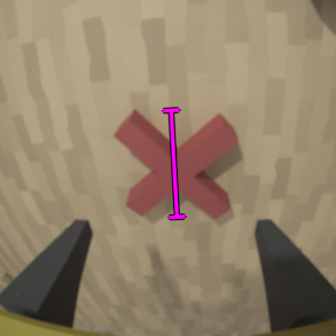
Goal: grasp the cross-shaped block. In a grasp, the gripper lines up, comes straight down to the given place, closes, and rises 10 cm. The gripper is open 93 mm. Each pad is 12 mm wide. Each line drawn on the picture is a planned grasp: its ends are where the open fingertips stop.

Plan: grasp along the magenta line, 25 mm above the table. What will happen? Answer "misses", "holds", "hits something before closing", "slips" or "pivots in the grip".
misses
